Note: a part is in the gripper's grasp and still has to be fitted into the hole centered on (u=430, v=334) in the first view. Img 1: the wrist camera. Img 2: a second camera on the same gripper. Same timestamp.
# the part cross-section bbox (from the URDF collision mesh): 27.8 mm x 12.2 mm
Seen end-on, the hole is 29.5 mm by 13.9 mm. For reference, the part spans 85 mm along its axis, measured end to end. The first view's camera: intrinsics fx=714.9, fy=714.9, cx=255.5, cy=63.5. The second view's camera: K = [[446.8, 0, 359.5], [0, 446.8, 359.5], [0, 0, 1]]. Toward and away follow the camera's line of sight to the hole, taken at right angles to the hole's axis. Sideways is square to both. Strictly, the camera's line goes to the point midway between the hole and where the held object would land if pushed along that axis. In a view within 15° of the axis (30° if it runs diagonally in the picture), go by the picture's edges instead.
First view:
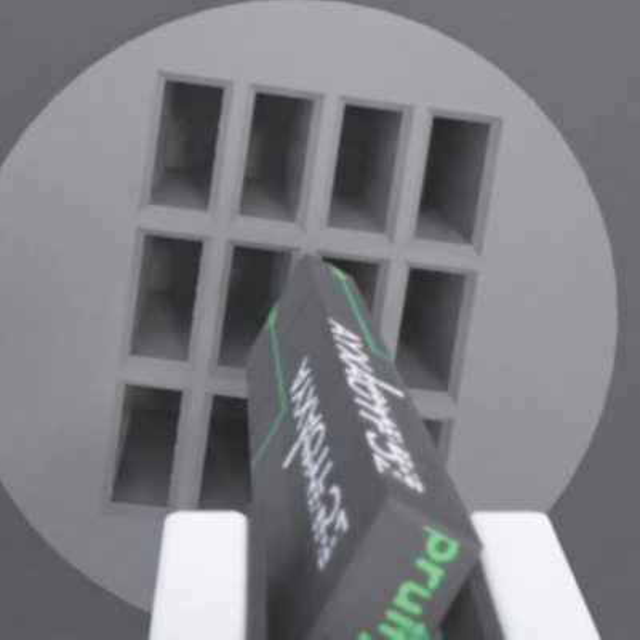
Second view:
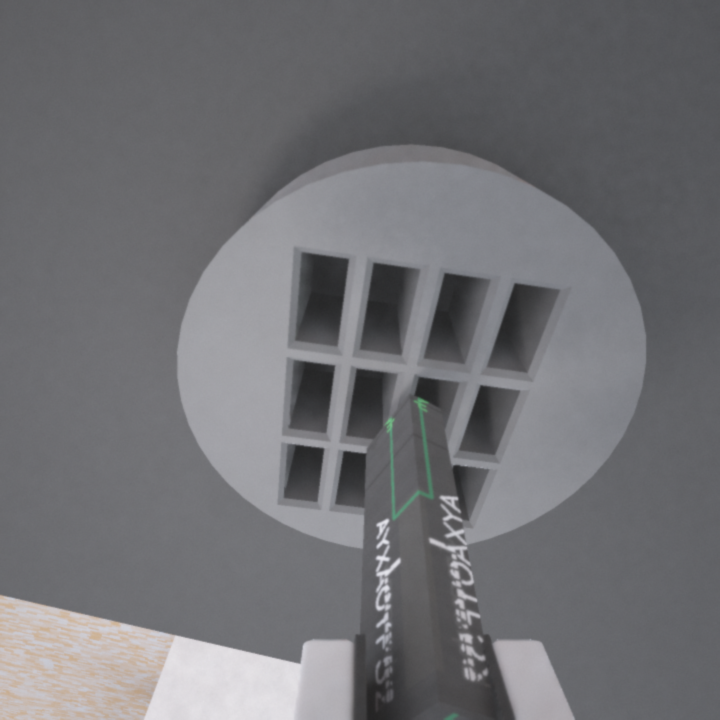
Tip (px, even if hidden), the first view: (298, 316)
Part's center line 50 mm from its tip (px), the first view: (329, 444)
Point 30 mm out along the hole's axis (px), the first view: (473, 403)
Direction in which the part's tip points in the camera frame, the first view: [-0.04, -0.05, 1.00]
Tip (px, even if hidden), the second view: (402, 428)
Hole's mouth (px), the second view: (310, 401)
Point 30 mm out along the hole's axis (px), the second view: (296, 463)
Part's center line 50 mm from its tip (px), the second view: (411, 561)
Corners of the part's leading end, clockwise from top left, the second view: (409, 394), (437, 408), (395, 458), (369, 446)
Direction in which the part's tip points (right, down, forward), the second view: [0.04, -0.53, 0.85]
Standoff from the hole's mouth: 4.7 mm
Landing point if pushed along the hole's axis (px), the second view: (401, 419)
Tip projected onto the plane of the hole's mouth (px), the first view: (296, 307)

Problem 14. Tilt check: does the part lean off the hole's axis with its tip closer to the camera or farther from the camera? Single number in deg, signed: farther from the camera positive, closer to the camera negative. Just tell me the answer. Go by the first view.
0.9

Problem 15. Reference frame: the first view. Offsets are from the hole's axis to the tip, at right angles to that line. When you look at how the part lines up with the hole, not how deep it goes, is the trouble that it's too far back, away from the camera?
No

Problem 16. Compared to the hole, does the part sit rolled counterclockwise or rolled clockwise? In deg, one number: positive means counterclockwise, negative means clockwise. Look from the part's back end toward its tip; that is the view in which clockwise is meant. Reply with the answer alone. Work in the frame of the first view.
-21.4

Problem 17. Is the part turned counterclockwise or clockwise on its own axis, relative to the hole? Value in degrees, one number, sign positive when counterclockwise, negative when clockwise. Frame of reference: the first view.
-21.4

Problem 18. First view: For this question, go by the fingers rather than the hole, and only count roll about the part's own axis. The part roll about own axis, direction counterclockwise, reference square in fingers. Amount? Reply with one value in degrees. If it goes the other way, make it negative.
-29.3

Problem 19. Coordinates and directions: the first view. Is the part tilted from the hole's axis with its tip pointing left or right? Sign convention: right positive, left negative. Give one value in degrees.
-0.7

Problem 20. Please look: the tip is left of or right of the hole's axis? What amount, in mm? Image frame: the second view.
Right, 32.0 mm
